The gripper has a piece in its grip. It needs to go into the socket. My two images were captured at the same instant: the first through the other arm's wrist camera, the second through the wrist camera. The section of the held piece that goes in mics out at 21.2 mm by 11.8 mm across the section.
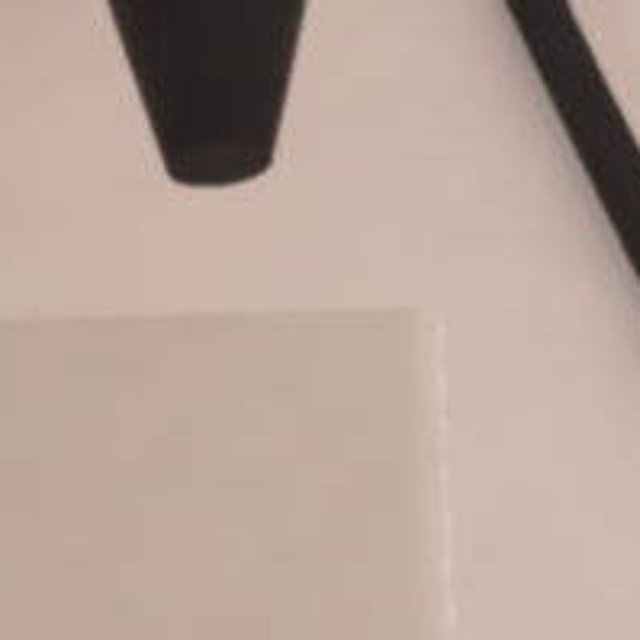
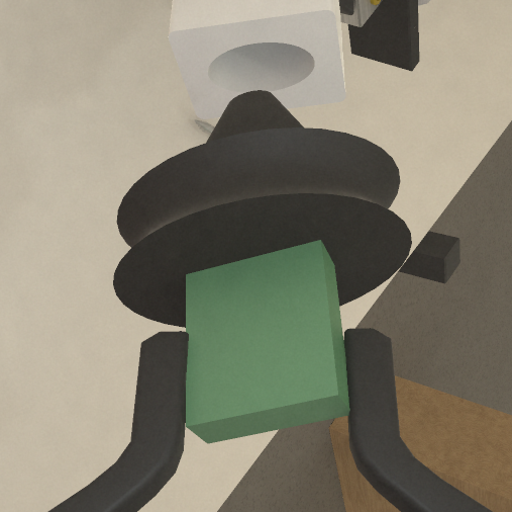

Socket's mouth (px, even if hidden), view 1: (188, 391)
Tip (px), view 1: (219, 166)
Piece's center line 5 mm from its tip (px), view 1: (213, 61)
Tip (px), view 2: (250, 102)
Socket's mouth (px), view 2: (261, 68)
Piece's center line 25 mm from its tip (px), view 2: (256, 204)
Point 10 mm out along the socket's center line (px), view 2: (260, 103)
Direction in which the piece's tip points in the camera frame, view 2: [-0.08, -0.85, 0.51]
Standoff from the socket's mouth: 11.3 mm
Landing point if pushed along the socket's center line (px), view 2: (251, 62)
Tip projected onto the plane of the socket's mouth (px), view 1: (228, 396)

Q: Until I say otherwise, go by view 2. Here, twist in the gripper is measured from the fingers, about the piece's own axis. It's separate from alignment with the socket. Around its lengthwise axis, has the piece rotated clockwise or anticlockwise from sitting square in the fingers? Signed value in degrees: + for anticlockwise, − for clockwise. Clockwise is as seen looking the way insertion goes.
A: 18

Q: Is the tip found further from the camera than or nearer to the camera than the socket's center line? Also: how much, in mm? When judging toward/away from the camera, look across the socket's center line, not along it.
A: Nearer, 1.5 mm

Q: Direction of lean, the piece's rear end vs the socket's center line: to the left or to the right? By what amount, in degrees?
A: Right, 3°

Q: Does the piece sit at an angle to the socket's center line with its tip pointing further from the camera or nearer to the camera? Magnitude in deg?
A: 0°

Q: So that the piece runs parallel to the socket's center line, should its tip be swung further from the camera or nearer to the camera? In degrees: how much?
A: 0°

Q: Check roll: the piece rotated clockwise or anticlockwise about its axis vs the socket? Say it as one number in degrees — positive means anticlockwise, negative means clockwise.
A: 9
